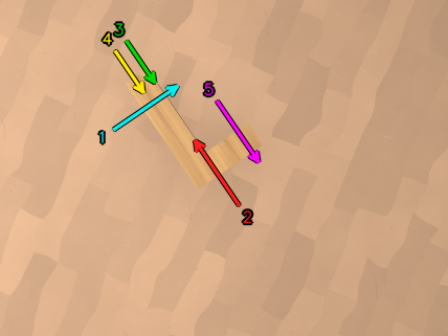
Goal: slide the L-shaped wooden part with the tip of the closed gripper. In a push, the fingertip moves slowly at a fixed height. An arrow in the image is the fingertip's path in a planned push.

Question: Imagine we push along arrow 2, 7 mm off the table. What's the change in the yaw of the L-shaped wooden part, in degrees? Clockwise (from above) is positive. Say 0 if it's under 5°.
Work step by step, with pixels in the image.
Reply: The push goes from (238, 204) to (195, 141).
In the image, it goes mostly up.
The center of mass is at (191, 135).
The push's line passes through the center of mass.
Pushing up, through the center of mass, slides it with almost no turn.
Answer: 0
